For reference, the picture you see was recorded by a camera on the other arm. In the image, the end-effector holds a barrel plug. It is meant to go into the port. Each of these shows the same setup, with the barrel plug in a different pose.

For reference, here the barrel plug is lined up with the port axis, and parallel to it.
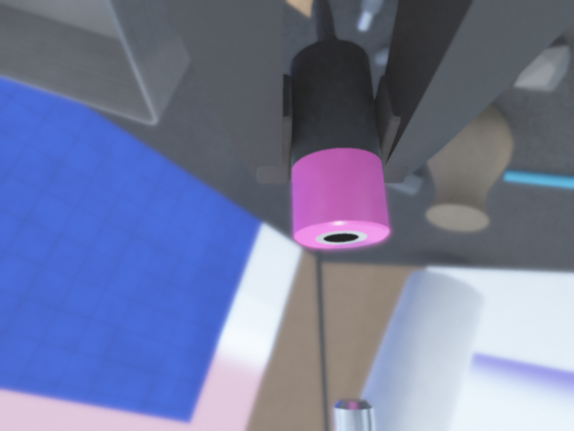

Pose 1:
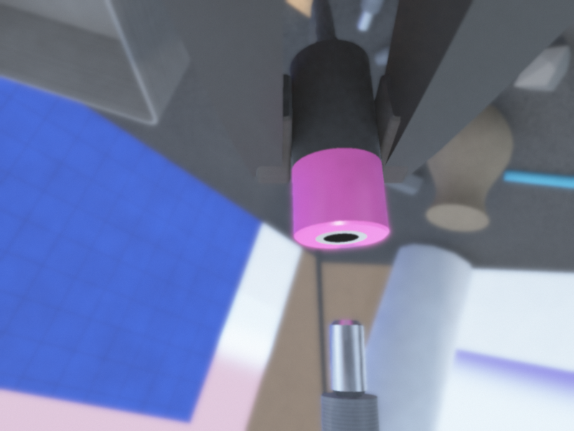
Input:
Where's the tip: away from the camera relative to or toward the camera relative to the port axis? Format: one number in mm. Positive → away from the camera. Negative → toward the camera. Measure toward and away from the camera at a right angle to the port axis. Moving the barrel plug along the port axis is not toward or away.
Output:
5.1
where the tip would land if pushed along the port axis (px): (340, 245)

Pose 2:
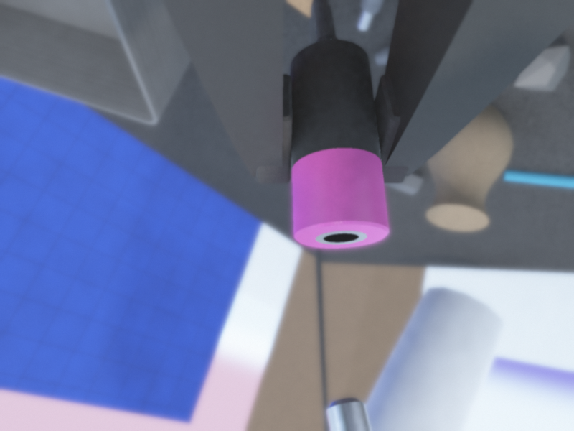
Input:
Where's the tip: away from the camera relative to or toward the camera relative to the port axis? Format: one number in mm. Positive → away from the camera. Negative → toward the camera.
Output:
-0.3
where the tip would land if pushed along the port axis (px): (333, 237)

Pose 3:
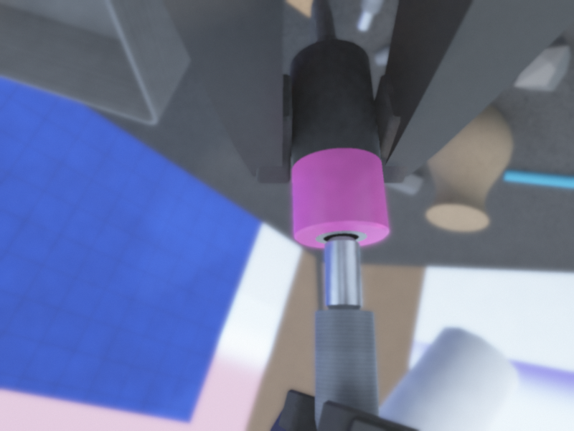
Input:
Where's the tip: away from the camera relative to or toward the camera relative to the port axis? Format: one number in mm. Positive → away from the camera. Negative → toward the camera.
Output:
-1.2
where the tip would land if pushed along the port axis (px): (341, 235)

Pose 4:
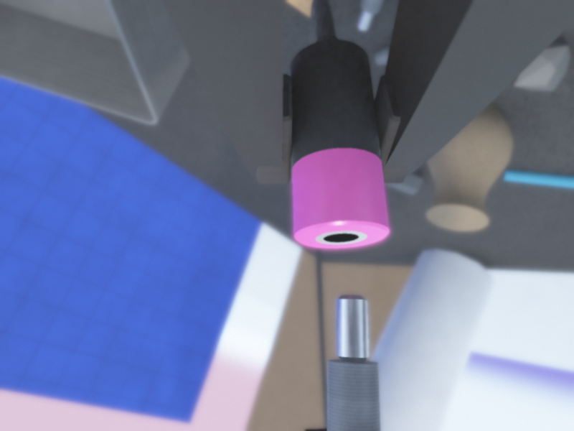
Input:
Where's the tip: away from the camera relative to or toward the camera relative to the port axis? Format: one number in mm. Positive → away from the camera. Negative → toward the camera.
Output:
10.5
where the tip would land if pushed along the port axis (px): (348, 252)

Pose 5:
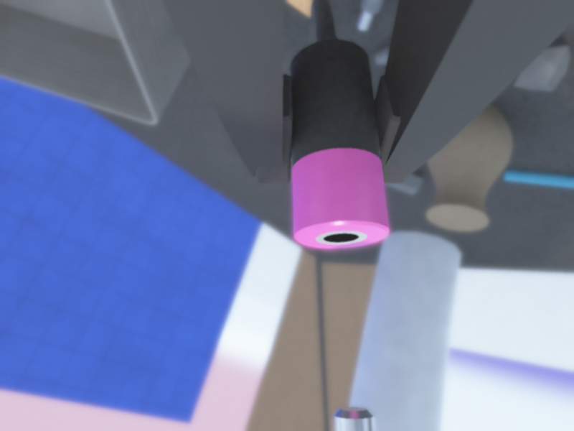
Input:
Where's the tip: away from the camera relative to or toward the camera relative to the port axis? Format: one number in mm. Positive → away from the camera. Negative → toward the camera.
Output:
0.0
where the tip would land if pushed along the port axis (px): (341, 237)

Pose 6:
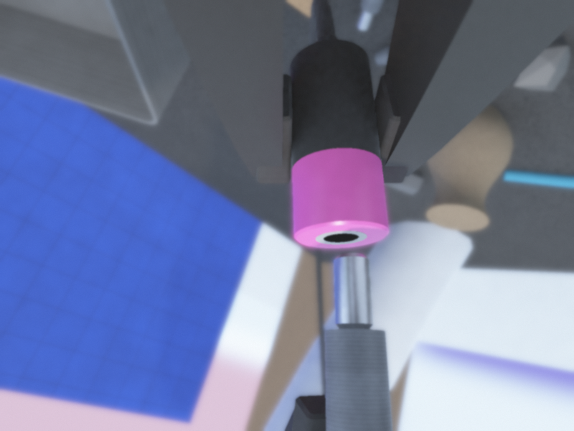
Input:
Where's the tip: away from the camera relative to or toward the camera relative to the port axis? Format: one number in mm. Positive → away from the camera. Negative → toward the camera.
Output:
-1.5
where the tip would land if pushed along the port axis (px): (349, 234)

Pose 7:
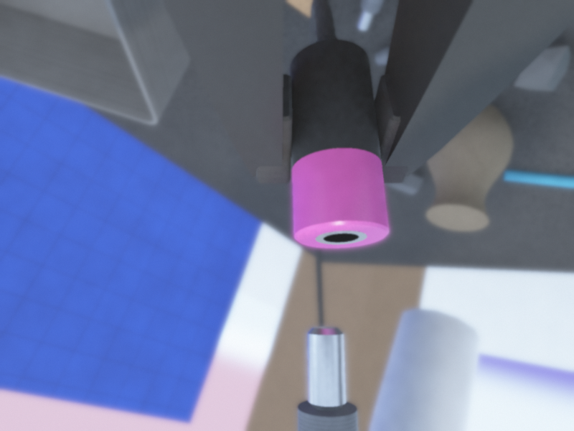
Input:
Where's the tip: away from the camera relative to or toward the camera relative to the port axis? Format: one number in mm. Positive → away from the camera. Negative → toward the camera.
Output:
0.1
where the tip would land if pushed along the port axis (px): (320, 239)
